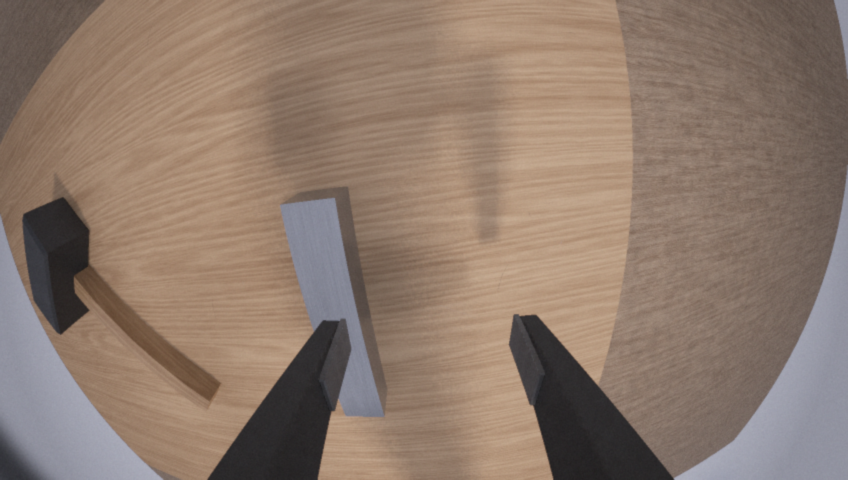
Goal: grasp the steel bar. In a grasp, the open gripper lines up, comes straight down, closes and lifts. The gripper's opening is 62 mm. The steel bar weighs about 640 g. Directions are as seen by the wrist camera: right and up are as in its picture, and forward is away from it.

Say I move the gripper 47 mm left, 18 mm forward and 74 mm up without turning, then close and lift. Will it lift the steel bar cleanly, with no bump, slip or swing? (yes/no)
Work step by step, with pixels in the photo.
Open fingertips: (263, 160) and (391, 149)
Their height above the table: 7 mm
Way in: clear.
Between the pads: nothing. They close 9 mm to the side of it.
Answer: no
